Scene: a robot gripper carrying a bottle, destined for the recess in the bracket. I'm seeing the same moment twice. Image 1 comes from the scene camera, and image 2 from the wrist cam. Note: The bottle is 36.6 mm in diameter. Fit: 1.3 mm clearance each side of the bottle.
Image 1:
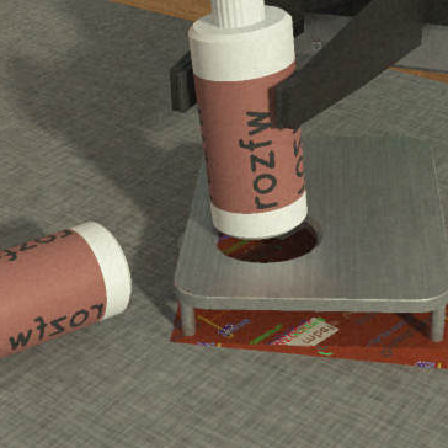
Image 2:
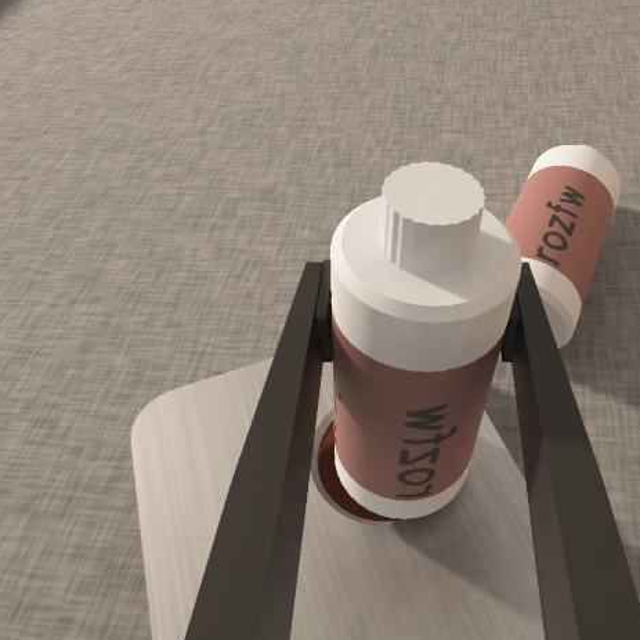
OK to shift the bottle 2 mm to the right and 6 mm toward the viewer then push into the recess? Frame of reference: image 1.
No. Tilt the bottle's rear end 4 degrees to the right and 2 degrees toward the viewer, pivoting on its leading end. Then make that move, and slide it straight in.
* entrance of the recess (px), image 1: [266, 234]
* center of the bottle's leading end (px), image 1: [259, 219]
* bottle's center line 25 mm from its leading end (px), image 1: [253, 161]
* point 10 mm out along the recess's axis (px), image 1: [265, 211]
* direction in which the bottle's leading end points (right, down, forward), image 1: [0.17, 0.85, 0.49]
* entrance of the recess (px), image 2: [385, 450]
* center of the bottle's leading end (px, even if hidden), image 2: [401, 456]
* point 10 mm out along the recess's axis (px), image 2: [384, 431]
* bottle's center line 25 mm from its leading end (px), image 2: [408, 405]
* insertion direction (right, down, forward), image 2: [0.00, 0.73, 0.69]
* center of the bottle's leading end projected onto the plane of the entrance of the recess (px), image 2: [402, 463]
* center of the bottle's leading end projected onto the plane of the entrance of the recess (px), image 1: [260, 227]
